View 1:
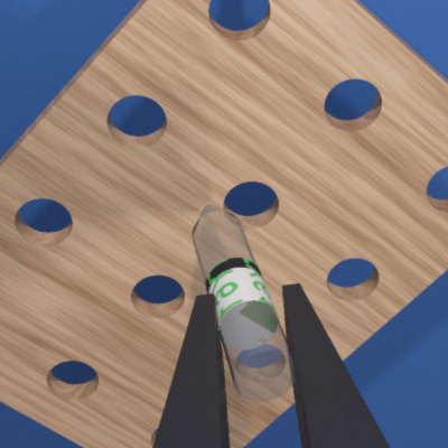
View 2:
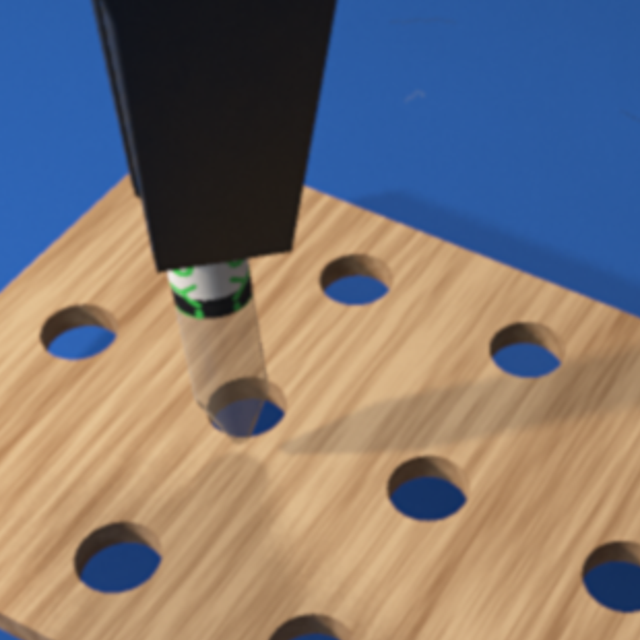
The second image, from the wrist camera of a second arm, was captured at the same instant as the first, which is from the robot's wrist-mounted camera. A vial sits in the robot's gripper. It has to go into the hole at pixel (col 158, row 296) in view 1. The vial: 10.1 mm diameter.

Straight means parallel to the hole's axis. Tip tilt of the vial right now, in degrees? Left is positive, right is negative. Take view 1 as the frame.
+8°
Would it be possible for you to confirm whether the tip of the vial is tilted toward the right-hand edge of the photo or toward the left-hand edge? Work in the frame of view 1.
It is tilted toward the left-hand edge.
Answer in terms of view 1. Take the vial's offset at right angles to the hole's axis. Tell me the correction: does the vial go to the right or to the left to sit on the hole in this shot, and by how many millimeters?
To the left, 10.9 millimeters
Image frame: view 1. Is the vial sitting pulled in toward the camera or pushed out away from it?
Pulled in toward the camera, 24.7 mm.
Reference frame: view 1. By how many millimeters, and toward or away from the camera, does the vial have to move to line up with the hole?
24.7 mm away from the camera.
